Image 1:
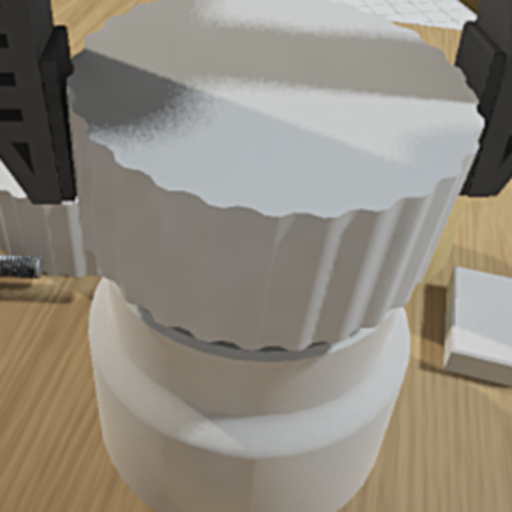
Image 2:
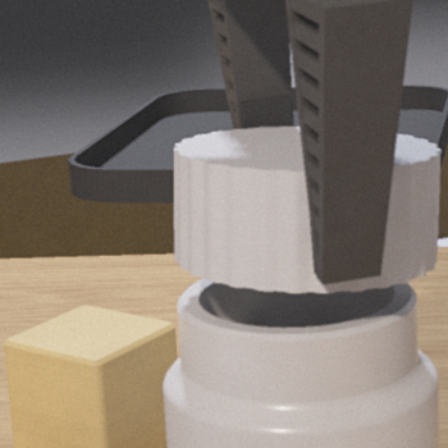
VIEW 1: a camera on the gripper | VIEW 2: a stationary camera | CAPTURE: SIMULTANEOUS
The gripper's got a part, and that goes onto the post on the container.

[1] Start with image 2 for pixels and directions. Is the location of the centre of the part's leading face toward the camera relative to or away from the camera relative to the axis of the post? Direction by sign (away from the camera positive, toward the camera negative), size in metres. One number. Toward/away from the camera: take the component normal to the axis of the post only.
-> -0.0003
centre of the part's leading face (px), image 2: (304, 257)
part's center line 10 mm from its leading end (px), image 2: (305, 213)
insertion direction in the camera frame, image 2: [0.06, 0.97, 0.24]
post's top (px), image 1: (255, 236)
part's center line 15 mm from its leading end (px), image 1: (266, 133)
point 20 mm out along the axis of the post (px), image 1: (264, 141)
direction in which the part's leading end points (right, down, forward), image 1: [-0.07, 0.73, 0.68]
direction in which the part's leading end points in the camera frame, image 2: [0.00, 0.98, 0.20]
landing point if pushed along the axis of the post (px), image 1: (252, 244)
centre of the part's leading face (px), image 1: (255, 206)
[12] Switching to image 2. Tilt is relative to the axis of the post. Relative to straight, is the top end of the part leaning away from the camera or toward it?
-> It leans 3 degrees away from the camera.
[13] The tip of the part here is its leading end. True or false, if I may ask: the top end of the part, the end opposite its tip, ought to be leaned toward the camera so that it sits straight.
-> True
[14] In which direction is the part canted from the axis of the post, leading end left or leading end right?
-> left
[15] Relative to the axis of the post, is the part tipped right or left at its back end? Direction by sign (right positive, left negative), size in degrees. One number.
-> 3
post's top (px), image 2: (296, 294)
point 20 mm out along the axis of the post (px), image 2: (292, 207)
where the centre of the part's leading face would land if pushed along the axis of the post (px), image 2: (306, 294)
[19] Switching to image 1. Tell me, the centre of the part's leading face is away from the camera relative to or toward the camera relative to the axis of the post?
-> toward
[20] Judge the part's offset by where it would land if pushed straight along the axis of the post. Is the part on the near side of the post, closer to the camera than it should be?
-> Yes
